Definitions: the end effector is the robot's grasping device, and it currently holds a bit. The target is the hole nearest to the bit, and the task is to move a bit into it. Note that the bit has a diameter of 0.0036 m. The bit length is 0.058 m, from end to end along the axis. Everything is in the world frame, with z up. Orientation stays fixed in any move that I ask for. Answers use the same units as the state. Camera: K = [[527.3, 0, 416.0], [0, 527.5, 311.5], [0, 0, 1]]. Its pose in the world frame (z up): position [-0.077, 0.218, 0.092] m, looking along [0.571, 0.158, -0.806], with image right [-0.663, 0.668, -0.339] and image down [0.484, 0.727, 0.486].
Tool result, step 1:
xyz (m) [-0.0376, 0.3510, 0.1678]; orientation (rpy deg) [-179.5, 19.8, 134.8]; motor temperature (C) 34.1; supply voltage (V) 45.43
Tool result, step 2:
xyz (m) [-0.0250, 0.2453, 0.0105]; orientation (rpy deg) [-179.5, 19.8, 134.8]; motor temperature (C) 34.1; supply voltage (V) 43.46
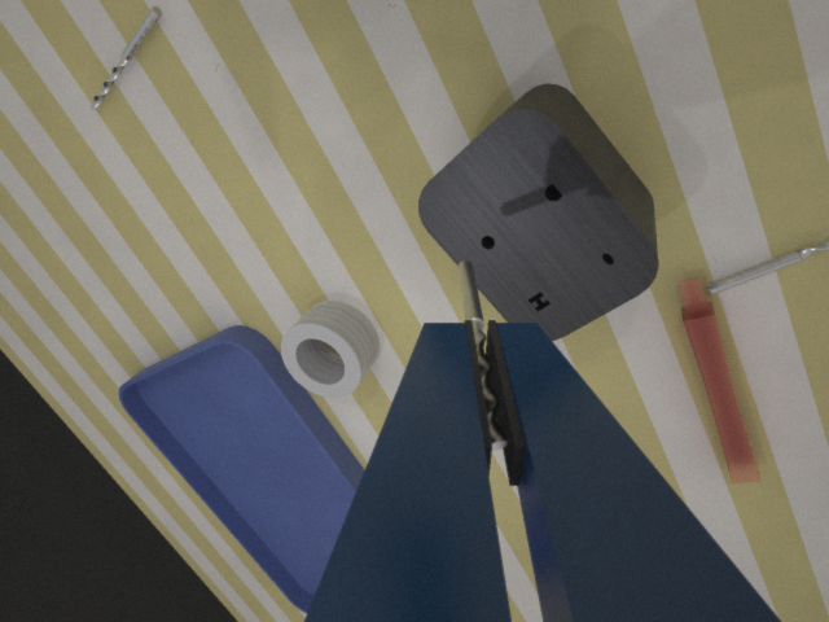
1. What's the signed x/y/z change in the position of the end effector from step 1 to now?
[0.0126, -0.1057, -0.1573]
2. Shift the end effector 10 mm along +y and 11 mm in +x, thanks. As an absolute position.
[-0.0140, 0.2553, 0.0105]
